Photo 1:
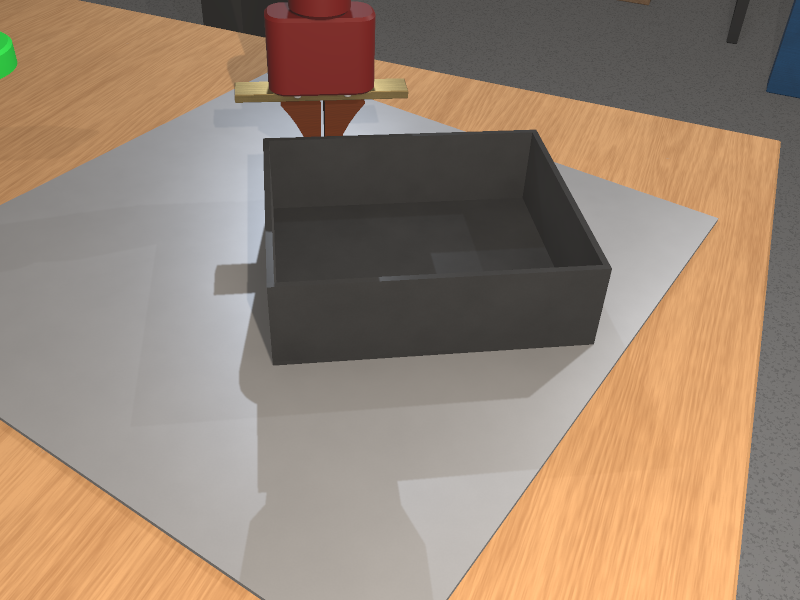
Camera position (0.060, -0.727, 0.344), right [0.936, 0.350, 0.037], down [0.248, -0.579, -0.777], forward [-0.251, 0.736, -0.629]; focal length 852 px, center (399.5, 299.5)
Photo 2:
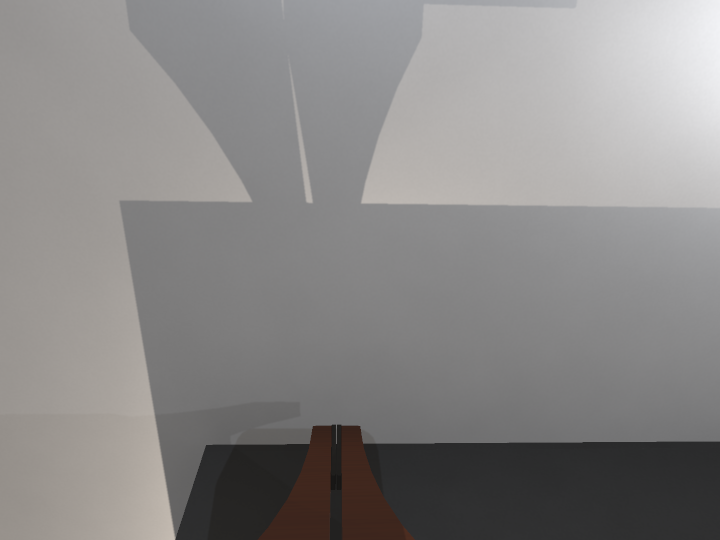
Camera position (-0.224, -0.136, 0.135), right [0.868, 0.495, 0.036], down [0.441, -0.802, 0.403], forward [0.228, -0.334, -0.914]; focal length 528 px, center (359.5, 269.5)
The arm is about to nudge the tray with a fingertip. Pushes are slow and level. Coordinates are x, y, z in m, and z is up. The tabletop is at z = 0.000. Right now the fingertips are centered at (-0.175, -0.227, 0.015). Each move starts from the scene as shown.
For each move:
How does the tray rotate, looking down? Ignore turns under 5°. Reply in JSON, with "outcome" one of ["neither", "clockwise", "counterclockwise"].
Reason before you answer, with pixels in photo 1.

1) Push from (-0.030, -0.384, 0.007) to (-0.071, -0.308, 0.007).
Center of mass: (417, 247)
Path: (441, 370) to (418, 278)
Looking along the push, its line passes 0.002 m left of the center of mass.
That leaves almost no lever to turn it.
Answer: {"outcome": "neither"}

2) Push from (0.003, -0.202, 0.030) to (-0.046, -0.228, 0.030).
Center of mass: (417, 247)
Path: (570, 194) to (491, 197)
Looking along the push, its line passes 0.040 m right of the center of mass.
Pushing on the right turns it counterclockwise.
Answer: {"outcome": "counterclockwise"}
